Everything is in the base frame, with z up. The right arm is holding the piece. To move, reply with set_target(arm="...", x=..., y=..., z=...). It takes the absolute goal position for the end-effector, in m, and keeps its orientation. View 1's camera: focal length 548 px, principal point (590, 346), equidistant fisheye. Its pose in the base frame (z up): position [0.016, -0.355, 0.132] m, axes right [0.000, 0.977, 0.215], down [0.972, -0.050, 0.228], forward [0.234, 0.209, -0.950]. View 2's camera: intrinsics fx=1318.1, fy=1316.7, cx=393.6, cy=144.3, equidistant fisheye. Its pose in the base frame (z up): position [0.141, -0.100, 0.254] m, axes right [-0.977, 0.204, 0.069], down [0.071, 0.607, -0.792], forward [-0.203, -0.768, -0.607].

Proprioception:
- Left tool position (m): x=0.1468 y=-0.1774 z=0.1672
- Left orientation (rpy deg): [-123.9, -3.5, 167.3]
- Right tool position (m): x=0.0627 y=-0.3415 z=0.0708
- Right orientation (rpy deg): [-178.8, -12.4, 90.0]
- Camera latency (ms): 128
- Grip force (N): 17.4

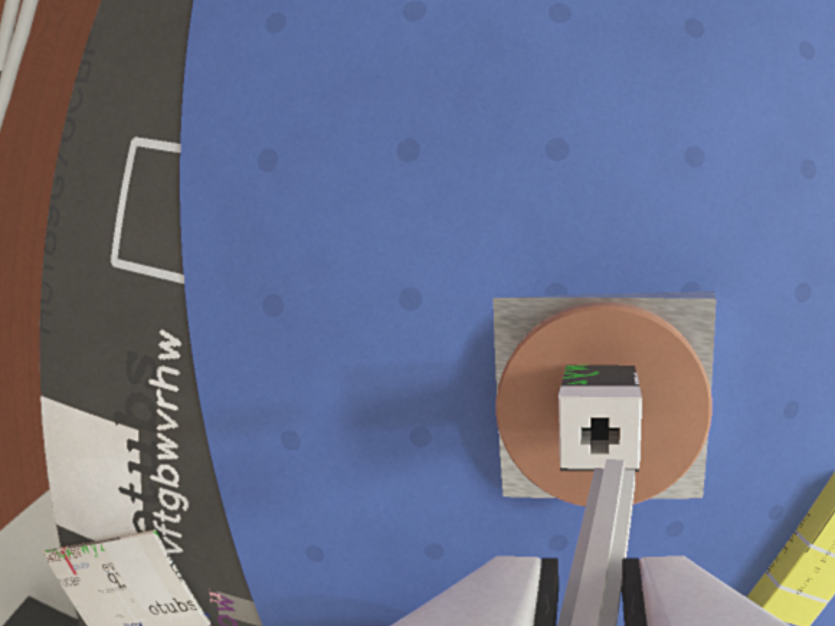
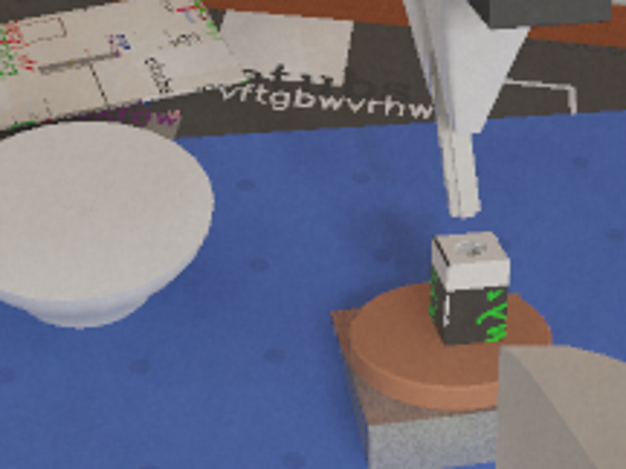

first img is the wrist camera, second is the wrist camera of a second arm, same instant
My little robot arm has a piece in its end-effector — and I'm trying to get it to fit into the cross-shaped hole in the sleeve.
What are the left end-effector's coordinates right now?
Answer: x=0.1468 y=-0.1774 z=0.1672
